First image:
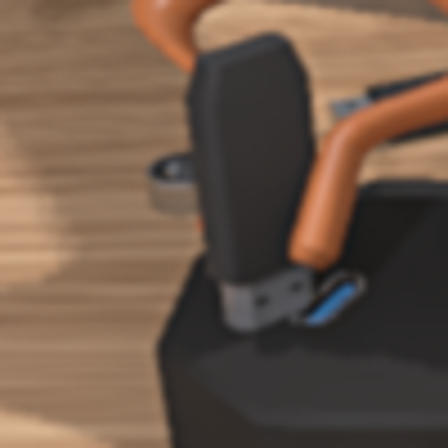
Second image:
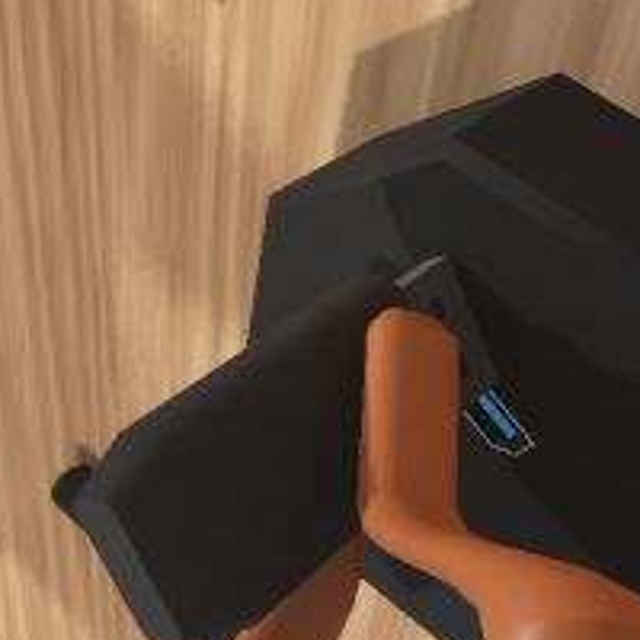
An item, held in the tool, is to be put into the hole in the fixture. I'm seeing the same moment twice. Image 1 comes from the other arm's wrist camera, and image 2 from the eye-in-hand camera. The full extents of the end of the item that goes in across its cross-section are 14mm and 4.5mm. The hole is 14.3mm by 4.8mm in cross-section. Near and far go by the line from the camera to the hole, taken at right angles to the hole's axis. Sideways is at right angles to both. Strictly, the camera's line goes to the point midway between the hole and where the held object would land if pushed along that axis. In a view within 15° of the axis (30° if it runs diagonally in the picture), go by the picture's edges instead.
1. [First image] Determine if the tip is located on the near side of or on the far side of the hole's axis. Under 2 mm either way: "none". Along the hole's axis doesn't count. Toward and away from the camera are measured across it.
near side

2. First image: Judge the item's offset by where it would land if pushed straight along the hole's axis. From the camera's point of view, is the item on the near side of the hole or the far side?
The near side.

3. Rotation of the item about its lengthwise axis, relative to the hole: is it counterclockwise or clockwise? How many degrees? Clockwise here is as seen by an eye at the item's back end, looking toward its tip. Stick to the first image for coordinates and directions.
clockwise, 24°

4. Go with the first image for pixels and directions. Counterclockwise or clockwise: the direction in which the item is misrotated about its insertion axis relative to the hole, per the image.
clockwise
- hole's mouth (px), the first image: (331, 298)
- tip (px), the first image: (274, 313)
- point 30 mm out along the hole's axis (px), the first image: (313, 121)
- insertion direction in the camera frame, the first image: [0.10, 0.91, 0.41]
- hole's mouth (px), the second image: (474, 398)
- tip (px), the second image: (458, 320)
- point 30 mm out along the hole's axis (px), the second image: (279, 566)
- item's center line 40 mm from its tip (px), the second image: (162, 549)
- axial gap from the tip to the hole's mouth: 0.1 mm
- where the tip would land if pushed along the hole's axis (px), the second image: (459, 319)
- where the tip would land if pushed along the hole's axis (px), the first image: (274, 313)

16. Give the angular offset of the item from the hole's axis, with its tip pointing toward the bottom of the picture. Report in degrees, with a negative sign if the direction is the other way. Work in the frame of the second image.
0
